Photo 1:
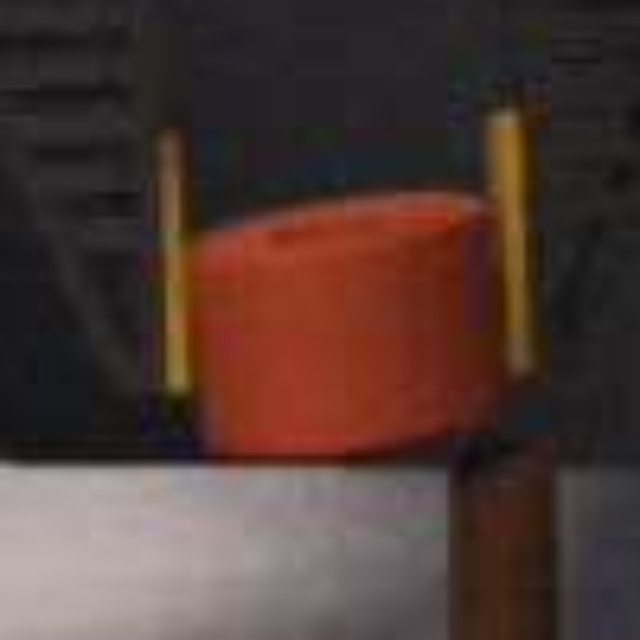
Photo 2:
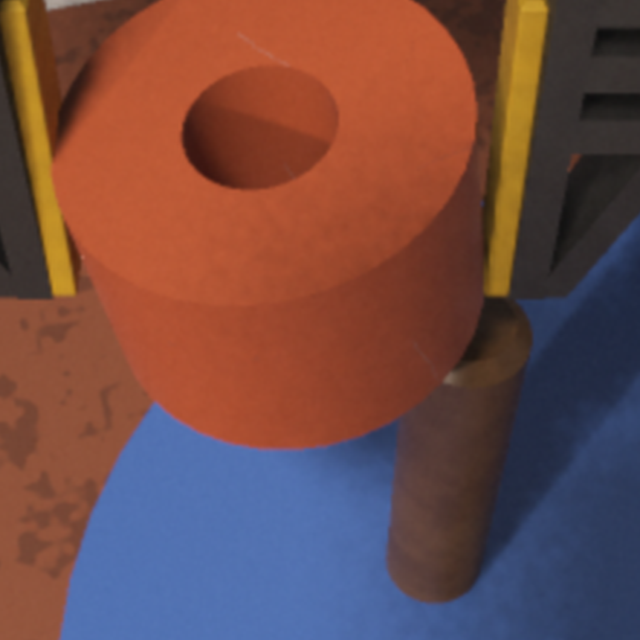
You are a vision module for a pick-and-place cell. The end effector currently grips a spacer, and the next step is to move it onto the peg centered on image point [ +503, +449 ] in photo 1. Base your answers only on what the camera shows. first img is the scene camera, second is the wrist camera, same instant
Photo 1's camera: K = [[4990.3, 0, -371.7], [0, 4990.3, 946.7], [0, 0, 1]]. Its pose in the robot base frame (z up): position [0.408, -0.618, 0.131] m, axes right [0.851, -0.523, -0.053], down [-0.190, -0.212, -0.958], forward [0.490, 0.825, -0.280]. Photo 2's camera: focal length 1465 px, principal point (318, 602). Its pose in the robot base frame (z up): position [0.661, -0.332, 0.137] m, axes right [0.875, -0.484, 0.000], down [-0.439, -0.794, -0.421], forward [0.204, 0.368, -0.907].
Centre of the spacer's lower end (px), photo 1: (356, 418)
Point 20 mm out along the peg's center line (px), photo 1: (502, 226)
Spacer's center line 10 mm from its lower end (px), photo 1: (340, 309)
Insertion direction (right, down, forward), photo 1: [0.05, 0.96, 0.28]
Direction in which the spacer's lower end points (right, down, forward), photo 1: [0.18, 0.94, 0.28]
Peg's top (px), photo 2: (471, 323)
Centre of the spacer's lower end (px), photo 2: (298, 290)
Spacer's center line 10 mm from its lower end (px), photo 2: (277, 201)
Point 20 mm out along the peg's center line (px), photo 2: (501, 137)
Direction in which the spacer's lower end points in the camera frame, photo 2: [0.13, 0.41, 0.90]
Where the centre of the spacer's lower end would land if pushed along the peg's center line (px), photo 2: (299, 319)
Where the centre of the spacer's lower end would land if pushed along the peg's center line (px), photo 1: (357, 457)

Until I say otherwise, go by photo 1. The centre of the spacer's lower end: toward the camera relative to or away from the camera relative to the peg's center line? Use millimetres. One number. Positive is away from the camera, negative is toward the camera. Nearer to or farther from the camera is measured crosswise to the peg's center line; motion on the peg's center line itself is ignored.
-2.2

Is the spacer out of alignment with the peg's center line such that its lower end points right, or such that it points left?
Right

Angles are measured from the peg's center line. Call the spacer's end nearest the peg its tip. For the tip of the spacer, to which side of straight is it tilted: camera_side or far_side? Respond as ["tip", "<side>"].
["tip", "far_side"]

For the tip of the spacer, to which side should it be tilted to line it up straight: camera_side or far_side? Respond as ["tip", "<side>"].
["tip", "camera_side"]
